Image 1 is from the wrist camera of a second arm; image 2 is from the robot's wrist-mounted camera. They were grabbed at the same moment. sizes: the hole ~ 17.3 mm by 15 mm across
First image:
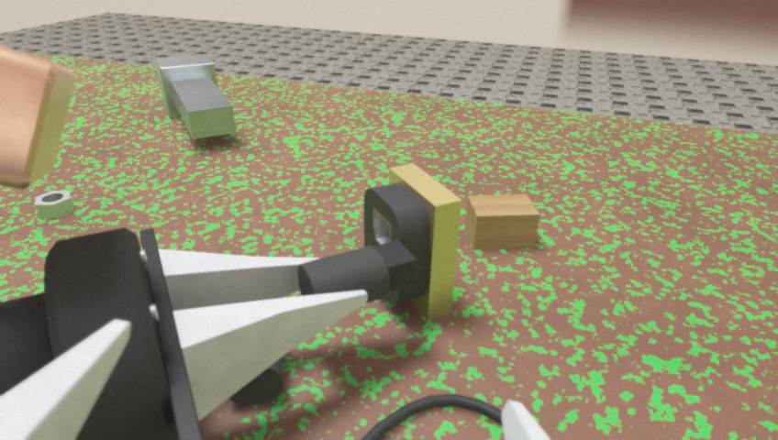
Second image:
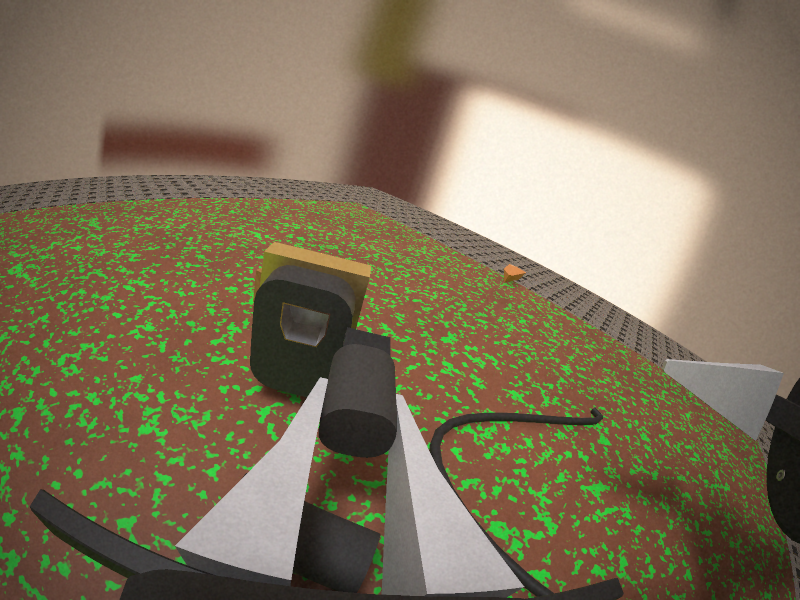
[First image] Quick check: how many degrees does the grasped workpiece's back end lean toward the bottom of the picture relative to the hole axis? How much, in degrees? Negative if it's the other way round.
0
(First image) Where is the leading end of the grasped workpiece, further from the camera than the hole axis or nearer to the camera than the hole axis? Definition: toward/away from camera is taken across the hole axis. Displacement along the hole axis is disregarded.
Nearer
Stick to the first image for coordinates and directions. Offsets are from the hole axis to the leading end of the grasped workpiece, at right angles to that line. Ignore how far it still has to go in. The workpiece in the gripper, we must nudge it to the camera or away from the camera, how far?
Away from the camera, 18.3 mm.
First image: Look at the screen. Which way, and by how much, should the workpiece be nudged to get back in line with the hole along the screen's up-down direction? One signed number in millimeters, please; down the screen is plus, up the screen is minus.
-16.5 mm
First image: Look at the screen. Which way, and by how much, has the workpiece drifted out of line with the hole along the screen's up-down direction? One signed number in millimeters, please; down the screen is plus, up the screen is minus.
+16.5 mm
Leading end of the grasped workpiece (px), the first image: (406, 263)
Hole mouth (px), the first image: (382, 231)
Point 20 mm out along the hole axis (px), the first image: (341, 241)
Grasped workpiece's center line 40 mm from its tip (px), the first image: (318, 287)
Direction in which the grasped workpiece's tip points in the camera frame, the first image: [0.89, -0.21, 0.40]
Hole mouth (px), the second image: (303, 326)
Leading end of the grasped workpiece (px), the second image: (364, 347)
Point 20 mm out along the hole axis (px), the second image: (290, 356)
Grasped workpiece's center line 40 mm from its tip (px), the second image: (357, 423)
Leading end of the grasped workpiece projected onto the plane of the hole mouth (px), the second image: (364, 346)
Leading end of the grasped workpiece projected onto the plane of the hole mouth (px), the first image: (407, 263)
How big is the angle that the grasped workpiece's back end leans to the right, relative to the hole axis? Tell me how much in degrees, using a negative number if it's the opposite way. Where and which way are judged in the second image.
0
